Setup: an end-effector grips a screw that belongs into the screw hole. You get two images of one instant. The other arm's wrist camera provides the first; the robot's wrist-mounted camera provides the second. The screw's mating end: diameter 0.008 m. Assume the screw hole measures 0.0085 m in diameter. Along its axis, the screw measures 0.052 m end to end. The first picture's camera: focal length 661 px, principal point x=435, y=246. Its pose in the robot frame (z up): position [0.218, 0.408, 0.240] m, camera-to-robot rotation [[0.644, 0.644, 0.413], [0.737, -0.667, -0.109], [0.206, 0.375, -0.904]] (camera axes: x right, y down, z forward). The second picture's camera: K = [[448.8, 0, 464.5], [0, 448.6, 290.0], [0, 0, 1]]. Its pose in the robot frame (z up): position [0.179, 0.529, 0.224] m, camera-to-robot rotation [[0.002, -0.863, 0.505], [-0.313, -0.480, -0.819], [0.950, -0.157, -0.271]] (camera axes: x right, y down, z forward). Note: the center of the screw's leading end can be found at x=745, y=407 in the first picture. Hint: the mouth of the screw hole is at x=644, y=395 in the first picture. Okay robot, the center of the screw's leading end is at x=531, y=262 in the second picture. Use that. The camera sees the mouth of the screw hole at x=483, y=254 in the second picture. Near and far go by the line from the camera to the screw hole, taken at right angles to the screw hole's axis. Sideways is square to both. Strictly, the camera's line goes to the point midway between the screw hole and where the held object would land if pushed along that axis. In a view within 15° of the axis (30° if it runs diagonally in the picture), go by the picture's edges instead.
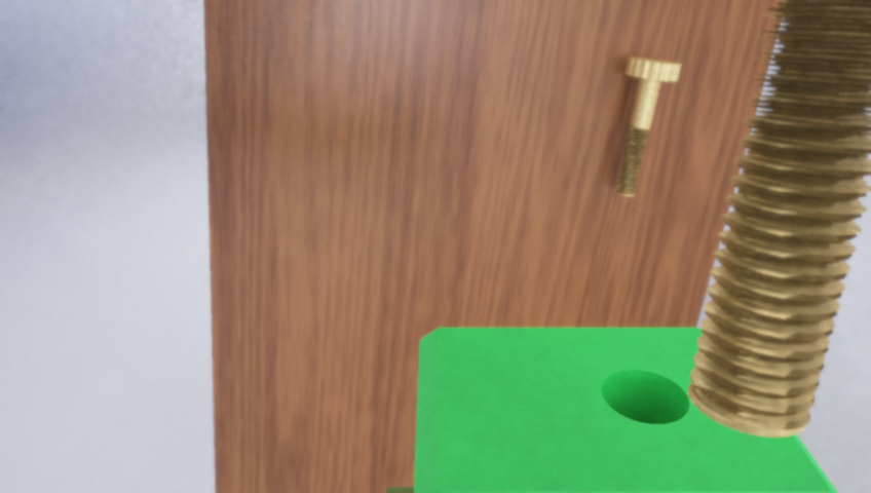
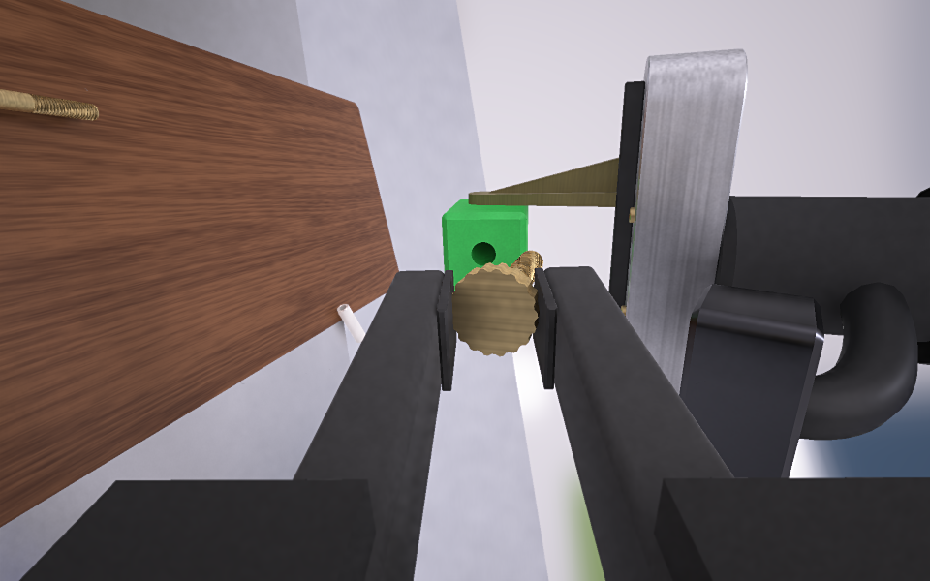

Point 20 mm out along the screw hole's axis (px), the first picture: x=676, y=210
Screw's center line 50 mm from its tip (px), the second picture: x=493, y=311
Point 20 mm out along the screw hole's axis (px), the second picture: x=476, y=271
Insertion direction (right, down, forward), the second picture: [0.15, -0.34, 0.93]
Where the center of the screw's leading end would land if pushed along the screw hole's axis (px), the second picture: x=531, y=252
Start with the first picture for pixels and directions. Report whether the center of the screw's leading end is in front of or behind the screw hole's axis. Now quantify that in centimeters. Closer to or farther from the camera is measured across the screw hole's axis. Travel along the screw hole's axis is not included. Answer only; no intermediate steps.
In front, 1.44 cm
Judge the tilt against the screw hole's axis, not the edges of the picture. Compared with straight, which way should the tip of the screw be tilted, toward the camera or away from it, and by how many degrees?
Away from the camera, 9°
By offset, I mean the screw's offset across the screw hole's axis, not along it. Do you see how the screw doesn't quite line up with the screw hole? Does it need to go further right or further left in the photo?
It needs to go further left.
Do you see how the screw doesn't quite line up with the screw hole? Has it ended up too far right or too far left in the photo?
It's ended up too far right.
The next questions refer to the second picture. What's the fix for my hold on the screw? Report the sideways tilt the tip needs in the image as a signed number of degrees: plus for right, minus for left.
-9°
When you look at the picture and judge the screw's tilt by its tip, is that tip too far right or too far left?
The tip is too far right.
